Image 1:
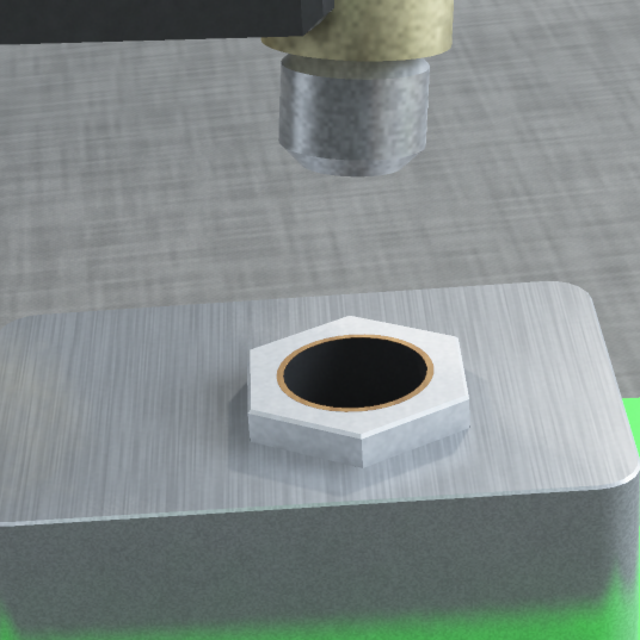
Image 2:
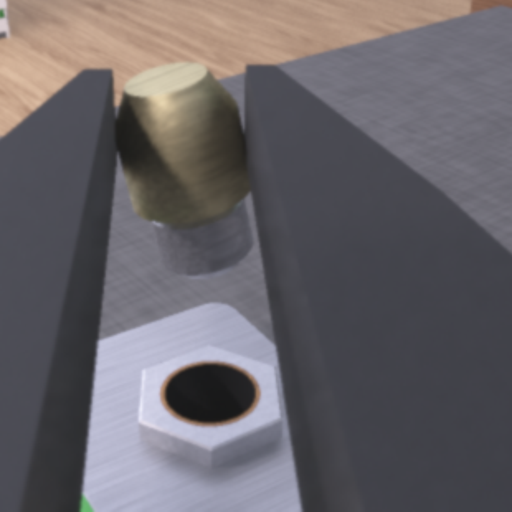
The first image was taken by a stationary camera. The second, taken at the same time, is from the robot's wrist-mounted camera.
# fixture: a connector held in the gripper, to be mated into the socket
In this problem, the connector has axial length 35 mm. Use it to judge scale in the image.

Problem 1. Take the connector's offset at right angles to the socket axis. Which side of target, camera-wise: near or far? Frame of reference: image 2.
Far.
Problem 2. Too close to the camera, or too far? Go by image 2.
Too far.
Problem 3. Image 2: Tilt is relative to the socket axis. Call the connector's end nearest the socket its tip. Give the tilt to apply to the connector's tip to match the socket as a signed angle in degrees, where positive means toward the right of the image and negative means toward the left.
-11.2°
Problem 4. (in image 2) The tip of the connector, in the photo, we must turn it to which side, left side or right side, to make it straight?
left
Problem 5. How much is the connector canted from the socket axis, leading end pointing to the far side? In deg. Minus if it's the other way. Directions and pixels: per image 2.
+0.2
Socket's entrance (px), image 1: [355, 372]
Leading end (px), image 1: [351, 163]
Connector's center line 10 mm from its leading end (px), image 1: [354, 77]
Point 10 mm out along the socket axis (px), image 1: [350, 297]
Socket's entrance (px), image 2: [210, 392]
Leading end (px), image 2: [210, 260]
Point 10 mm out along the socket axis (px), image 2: [209, 347]
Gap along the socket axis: 28 mm
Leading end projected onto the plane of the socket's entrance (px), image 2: [212, 388]
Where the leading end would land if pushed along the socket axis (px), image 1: [362, 375]
